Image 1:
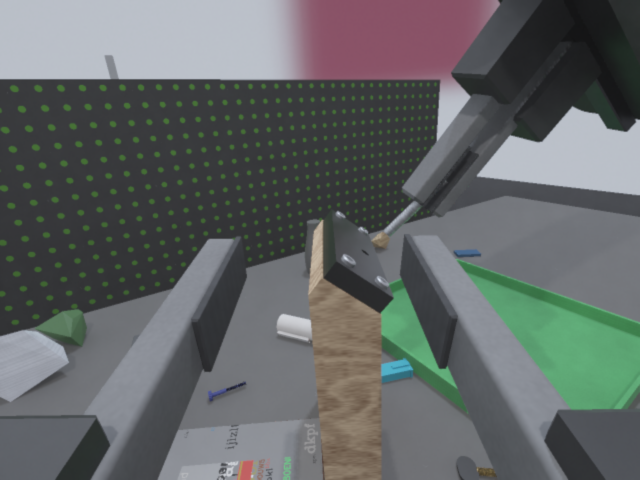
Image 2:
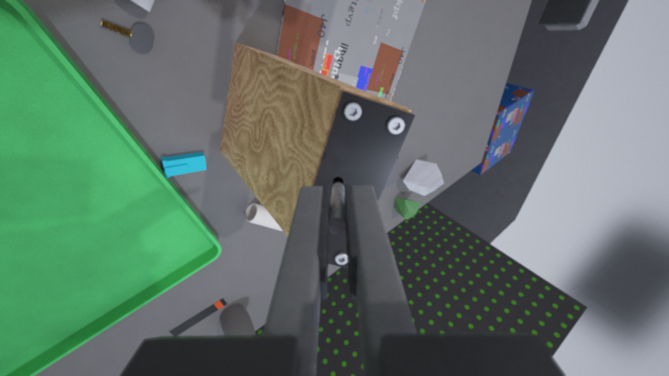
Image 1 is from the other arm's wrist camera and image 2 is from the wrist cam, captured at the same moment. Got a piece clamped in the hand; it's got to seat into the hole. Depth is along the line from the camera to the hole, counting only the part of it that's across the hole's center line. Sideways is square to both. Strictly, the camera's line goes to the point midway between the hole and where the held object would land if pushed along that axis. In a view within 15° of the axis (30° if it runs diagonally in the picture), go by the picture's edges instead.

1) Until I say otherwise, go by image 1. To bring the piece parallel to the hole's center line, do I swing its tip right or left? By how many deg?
Right, 7 degrees
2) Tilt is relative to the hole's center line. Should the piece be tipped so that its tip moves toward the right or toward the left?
Its tip should move toward the right.
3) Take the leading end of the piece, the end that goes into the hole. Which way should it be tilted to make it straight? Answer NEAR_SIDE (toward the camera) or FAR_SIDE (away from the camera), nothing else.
NEAR_SIDE
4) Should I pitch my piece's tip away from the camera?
No.
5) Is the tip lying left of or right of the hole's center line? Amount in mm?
Right, 2.2 mm
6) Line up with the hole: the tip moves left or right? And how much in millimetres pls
Left, 2.2 mm
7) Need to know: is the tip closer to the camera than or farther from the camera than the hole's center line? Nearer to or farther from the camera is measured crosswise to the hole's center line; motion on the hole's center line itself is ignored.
Closer
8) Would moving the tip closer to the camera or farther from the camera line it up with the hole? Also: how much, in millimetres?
Farther, 2.8 mm
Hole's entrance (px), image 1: (365, 252)
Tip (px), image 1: (387, 233)
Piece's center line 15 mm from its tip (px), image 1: (411, 210)
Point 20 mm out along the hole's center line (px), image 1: (391, 219)
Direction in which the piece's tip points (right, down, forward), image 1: [-0.62, 0.66, 0.42]
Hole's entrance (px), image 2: (338, 181)
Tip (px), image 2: (338, 188)
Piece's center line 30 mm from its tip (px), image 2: (336, 220)
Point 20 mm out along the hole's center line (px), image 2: (338, 205)
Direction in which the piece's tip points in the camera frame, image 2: [0.03, -0.25, 0.97]
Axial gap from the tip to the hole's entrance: 14.3 mm
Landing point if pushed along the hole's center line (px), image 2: (337, 173)
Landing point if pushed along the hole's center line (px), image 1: (368, 256)
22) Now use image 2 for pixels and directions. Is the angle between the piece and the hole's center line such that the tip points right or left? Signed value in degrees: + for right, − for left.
+1
